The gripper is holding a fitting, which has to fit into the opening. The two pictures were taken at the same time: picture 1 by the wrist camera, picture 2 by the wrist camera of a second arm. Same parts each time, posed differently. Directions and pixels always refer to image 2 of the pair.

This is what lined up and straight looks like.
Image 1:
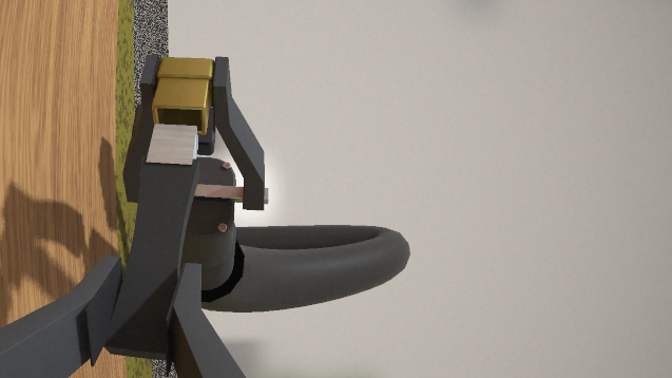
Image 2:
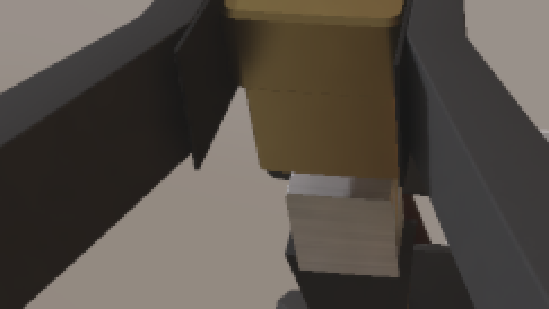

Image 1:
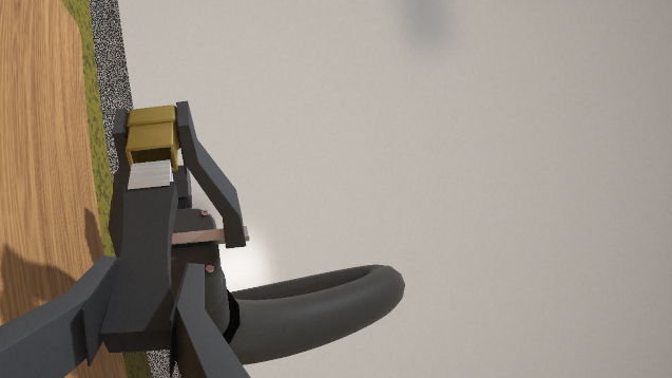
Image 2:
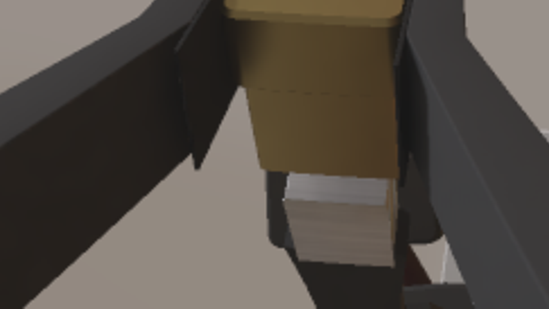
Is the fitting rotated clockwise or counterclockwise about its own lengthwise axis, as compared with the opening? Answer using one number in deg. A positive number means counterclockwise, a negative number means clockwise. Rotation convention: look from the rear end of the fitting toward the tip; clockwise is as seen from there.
-1
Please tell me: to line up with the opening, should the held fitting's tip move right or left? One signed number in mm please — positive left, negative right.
-0.7
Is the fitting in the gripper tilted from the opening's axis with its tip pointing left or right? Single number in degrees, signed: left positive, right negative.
1
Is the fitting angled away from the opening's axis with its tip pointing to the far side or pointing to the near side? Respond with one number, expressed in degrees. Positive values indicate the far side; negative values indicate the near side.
-9
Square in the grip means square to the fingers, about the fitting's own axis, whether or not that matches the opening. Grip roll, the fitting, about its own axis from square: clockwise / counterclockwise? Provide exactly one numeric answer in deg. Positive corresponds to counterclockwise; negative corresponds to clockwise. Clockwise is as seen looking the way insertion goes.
6
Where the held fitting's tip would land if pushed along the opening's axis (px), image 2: x=333, y=131

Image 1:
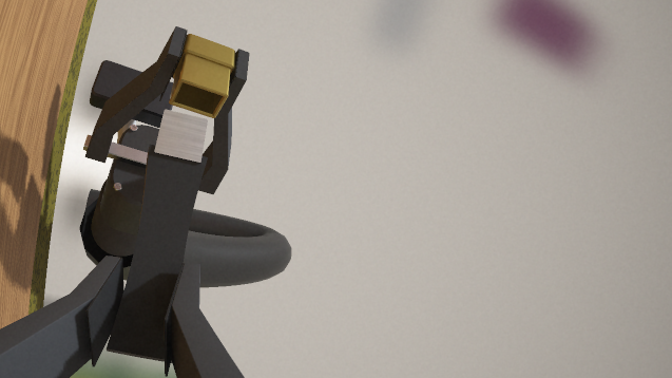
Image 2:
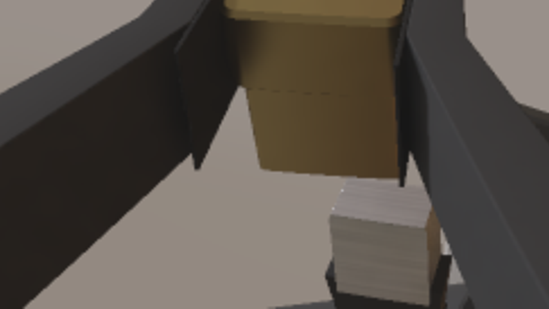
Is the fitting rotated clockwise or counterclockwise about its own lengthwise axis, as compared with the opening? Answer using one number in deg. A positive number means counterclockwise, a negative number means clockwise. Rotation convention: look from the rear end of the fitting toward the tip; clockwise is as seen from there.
7
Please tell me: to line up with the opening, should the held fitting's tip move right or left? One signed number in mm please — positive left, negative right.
6.0
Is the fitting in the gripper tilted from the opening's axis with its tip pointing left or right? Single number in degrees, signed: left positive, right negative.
-1
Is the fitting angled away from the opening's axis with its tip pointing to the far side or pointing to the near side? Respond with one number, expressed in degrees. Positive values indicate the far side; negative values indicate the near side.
6
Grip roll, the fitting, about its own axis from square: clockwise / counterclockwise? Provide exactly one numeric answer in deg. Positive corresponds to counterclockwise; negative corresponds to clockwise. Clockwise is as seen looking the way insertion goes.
-14
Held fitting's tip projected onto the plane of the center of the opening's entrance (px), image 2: x=377, y=119

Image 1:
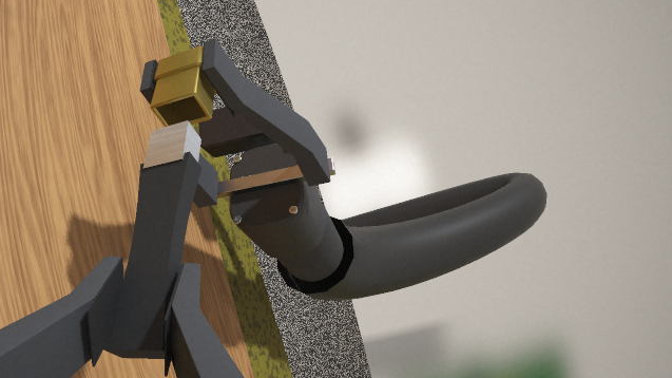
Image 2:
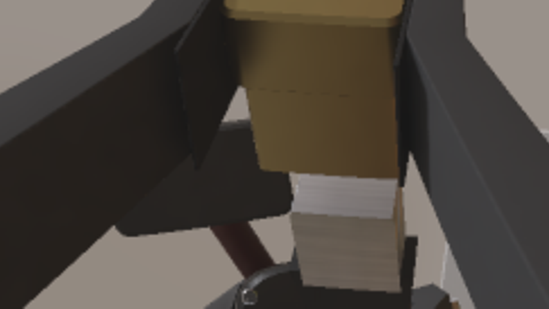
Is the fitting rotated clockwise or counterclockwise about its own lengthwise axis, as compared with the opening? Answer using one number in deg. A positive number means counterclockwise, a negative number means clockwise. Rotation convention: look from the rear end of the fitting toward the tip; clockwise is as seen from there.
0
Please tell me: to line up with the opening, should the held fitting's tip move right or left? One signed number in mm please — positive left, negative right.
0.1
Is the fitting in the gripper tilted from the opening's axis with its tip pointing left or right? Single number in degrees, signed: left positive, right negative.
0
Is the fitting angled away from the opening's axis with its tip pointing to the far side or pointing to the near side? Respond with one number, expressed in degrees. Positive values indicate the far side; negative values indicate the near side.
0
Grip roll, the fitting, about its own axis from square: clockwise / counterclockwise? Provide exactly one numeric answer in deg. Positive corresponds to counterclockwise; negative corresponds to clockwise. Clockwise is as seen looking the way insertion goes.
25
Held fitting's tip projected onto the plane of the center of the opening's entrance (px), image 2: x=339, y=140

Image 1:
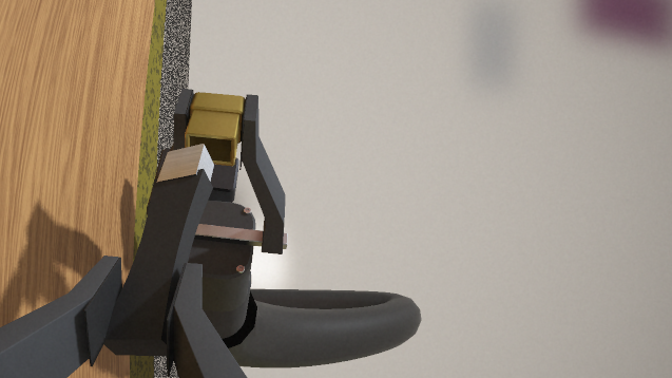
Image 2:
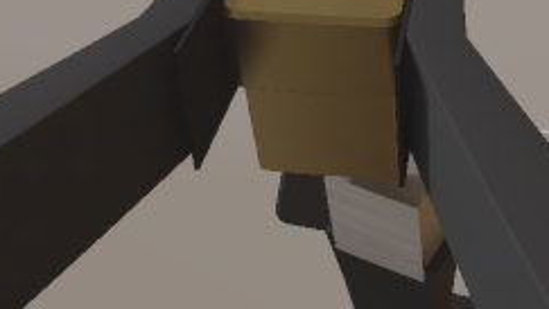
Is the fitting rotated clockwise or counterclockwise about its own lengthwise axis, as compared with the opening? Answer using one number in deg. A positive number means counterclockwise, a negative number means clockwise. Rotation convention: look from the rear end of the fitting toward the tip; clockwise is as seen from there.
22
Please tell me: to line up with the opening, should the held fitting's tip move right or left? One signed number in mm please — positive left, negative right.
6.6
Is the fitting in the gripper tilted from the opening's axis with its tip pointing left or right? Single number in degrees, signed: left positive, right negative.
1
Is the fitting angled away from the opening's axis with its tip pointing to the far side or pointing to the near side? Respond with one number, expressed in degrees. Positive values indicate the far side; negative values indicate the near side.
-2
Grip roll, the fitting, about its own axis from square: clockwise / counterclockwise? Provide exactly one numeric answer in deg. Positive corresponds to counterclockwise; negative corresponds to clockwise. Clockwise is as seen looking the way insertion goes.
22
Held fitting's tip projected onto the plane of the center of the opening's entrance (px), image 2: x=384, y=138

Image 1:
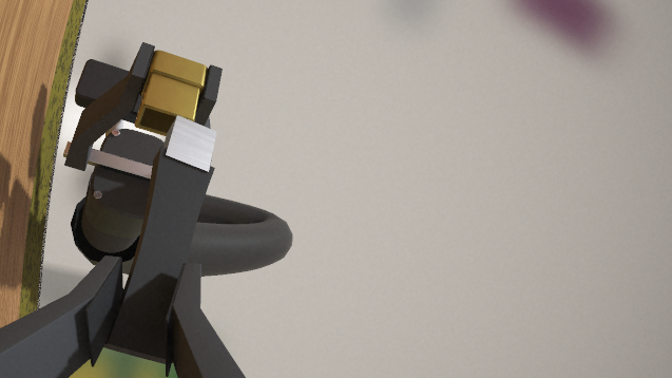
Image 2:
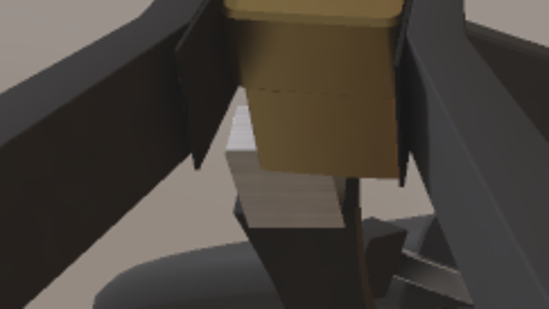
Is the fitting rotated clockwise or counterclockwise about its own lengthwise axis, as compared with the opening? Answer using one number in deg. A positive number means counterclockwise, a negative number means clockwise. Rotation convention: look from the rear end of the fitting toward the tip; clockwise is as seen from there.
-3
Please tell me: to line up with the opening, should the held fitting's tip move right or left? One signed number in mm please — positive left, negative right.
-8.5
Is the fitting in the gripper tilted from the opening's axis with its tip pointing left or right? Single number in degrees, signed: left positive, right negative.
4
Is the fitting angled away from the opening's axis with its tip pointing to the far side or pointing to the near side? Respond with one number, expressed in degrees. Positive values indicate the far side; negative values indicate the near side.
-1
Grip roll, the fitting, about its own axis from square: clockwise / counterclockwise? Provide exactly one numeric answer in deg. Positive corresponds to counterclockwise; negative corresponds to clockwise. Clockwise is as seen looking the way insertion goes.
-25
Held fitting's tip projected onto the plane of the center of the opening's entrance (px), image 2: x=276, y=112
